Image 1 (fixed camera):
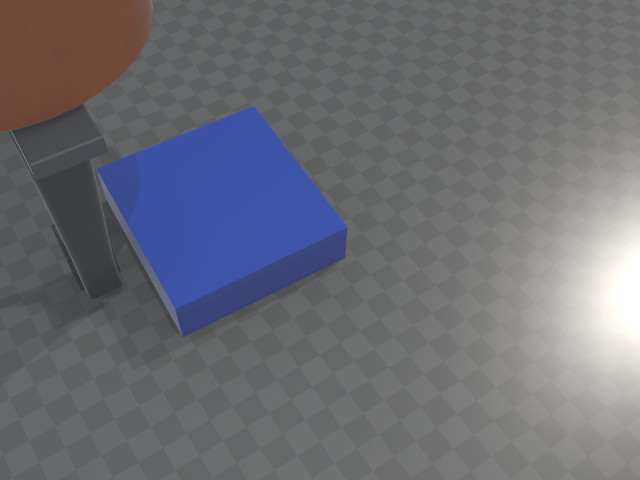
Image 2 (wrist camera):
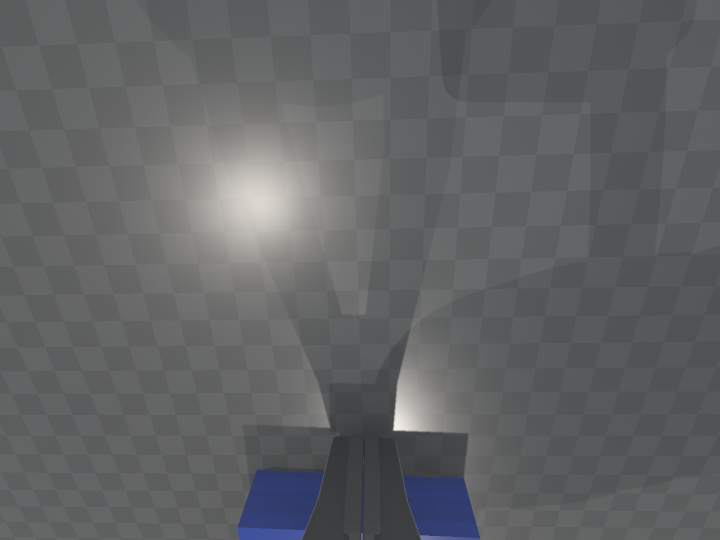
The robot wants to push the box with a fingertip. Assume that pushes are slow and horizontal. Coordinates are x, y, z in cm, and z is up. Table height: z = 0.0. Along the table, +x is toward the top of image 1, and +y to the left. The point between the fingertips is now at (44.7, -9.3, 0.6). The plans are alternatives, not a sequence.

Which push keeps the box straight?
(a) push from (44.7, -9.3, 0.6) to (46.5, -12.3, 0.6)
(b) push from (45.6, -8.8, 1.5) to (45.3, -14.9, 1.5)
(a)
